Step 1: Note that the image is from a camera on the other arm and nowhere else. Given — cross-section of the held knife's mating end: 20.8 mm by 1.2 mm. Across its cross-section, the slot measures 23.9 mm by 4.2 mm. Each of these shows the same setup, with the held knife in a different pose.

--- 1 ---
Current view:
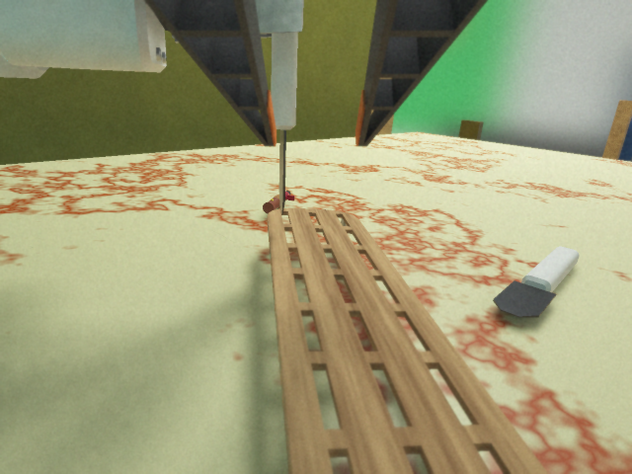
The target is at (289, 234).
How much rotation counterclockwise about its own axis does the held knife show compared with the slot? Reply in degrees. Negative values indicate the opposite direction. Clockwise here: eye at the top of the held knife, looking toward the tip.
2
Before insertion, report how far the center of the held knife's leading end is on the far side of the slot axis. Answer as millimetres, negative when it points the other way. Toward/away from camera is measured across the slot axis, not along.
2.6
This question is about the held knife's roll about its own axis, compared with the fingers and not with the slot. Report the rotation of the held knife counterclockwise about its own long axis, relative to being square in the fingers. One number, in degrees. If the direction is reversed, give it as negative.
-5
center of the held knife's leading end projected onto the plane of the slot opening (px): (280, 232)
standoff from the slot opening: 10.6 mm

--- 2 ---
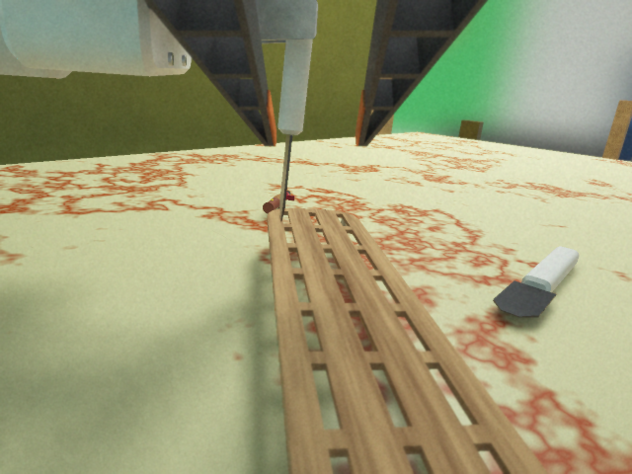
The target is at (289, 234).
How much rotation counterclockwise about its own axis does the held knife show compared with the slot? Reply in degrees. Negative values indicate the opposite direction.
0
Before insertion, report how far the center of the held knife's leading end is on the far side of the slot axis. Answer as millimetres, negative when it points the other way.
-4.9
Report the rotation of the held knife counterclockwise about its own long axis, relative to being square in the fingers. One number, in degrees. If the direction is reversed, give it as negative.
0
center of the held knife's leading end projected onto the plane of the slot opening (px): (279, 237)
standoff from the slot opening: 9.1 mm

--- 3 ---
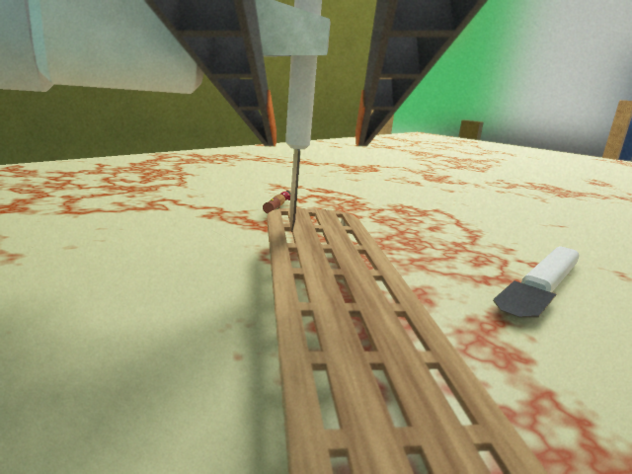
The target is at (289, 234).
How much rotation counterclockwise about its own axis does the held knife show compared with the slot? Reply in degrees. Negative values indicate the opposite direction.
0
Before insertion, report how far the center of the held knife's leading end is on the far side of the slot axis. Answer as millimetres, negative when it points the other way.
0.0
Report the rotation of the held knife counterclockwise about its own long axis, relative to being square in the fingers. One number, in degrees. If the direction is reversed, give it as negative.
-17
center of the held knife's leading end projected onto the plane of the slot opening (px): (290, 234)
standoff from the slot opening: 2.7 mm

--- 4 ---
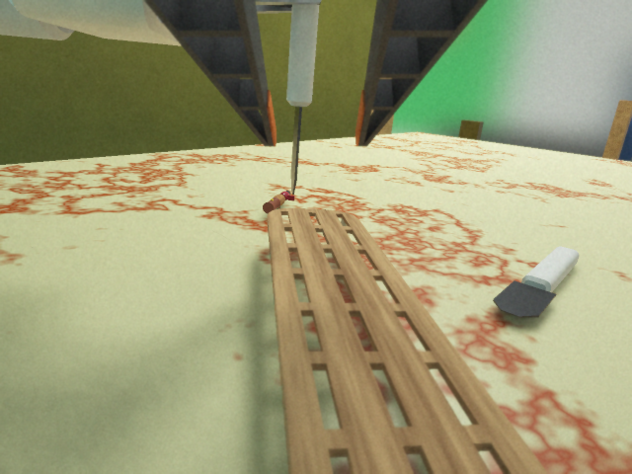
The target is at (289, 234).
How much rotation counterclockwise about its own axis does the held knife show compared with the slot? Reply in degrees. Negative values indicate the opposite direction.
0
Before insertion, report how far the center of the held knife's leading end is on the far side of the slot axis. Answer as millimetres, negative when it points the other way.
0.0
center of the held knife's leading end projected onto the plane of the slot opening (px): (289, 234)
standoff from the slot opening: 21.3 mm

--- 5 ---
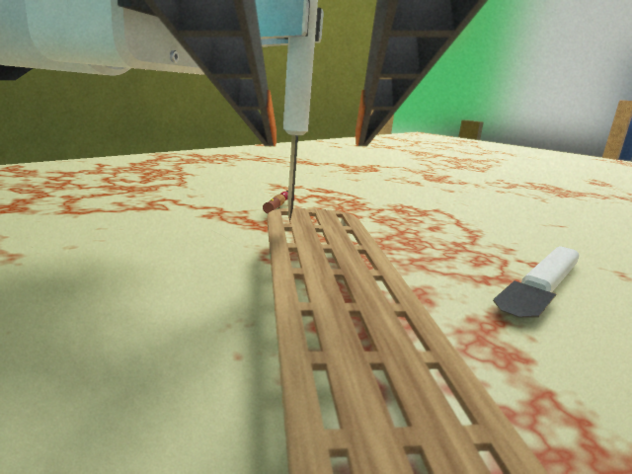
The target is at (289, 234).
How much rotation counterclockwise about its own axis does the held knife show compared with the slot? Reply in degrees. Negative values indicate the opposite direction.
0
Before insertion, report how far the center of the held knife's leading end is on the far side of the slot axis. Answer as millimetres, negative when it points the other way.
-0.4
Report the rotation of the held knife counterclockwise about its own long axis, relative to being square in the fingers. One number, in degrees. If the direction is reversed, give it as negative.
24
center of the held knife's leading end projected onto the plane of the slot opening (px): (288, 234)
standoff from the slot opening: 8.9 mm

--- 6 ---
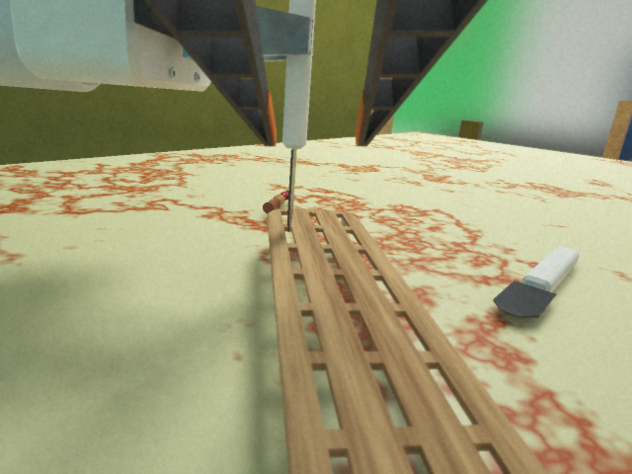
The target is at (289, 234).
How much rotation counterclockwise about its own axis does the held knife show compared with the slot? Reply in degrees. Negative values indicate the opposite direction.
-10
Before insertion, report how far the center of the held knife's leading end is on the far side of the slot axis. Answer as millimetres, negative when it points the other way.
1.0
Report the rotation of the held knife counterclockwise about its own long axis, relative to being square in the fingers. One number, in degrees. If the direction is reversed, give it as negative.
0
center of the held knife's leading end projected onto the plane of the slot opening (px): (289, 234)
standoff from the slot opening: 2.2 mm

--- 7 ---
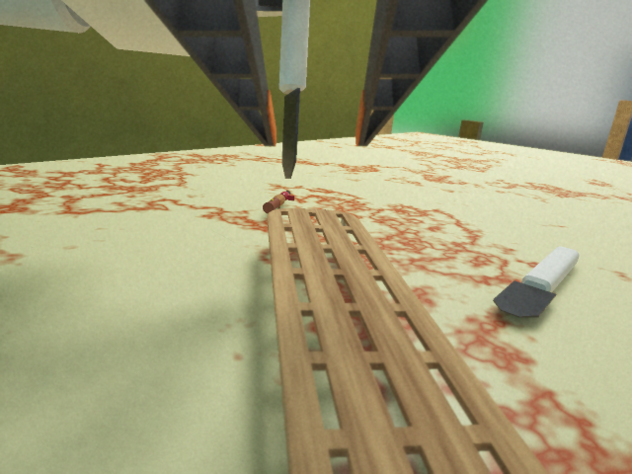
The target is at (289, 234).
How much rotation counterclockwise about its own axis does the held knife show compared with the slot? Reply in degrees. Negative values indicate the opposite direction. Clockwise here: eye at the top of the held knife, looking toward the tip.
12
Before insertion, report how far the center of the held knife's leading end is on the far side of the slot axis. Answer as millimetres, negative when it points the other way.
1.7
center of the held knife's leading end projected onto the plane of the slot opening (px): (284, 233)
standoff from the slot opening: 27.7 mm
